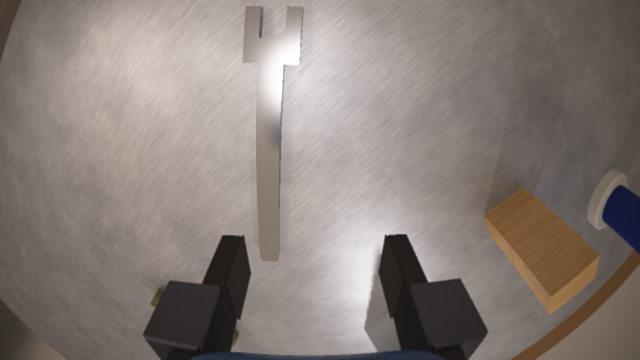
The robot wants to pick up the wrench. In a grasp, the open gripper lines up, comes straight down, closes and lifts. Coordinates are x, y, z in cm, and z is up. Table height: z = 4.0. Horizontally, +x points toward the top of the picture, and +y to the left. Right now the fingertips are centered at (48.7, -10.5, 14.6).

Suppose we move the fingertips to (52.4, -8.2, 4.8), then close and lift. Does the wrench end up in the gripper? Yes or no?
Yes

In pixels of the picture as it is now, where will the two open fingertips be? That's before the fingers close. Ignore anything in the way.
(239, 126) and (324, 124)

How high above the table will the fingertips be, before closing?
0.8 cm

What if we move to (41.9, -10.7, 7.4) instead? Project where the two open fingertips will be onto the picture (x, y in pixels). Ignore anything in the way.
(278, 260) and (355, 259)

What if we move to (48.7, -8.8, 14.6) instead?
(213, 253) and (344, 255)

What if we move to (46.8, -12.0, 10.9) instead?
(287, 240) and (389, 238)

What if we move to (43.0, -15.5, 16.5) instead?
(349, 351) and (452, 338)
